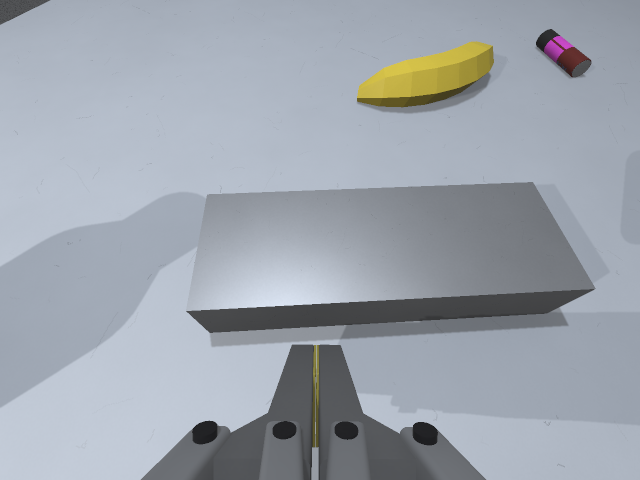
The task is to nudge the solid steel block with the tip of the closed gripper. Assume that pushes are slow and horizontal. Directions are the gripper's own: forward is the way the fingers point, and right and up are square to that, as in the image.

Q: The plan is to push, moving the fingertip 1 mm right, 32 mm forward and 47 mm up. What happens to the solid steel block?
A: It slides, and turns clockwise by about 30° (seen from above).

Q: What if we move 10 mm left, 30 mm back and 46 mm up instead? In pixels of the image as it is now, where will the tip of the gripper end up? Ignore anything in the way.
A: (279, 252)

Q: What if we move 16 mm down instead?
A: (316, 416)

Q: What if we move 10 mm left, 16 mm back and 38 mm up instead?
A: (285, 276)

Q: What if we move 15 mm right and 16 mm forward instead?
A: (353, 356)

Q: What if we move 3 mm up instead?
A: (316, 366)
